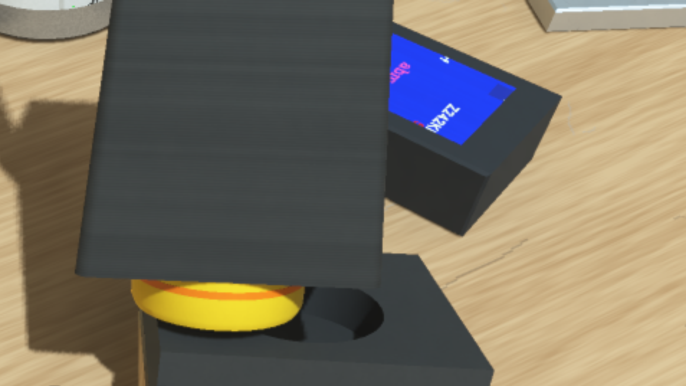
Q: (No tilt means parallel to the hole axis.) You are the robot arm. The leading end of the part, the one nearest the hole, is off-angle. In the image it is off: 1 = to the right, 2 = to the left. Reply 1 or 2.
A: 1
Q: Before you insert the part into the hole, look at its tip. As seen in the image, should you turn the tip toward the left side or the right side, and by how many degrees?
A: The left side, 2 degrees
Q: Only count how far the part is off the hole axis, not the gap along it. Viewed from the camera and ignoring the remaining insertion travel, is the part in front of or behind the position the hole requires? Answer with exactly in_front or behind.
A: in_front
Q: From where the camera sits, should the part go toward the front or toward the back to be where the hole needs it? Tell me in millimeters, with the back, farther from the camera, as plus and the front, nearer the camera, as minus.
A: +8 mm
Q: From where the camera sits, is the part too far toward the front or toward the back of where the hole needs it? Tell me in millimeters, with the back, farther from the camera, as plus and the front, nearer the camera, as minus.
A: -8 mm
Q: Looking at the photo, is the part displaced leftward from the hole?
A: Yes
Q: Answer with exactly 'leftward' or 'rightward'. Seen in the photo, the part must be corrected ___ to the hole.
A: rightward
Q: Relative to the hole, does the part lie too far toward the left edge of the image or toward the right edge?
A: It lies too far toward the left edge.
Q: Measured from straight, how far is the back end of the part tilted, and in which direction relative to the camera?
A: 6°, away from the camera
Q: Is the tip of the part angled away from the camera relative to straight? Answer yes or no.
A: no
